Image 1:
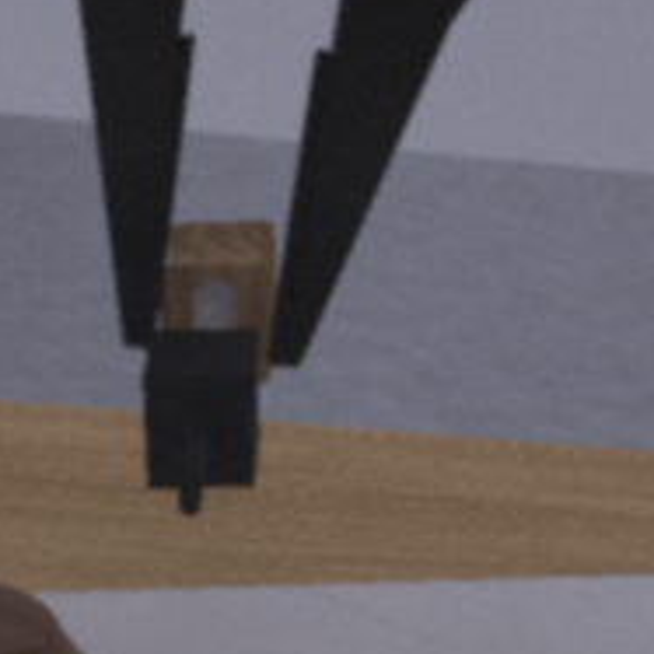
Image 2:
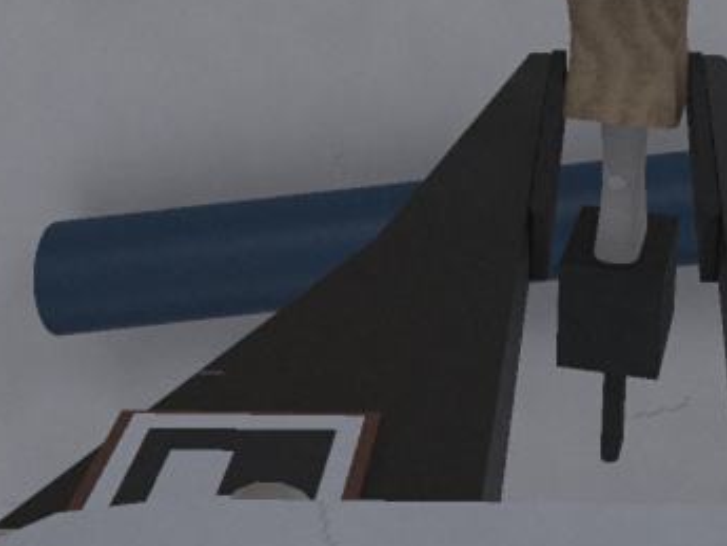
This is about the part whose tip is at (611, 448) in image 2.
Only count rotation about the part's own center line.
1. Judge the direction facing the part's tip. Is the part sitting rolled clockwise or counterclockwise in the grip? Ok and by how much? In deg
9° counterclockwise
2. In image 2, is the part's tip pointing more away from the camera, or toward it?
Away
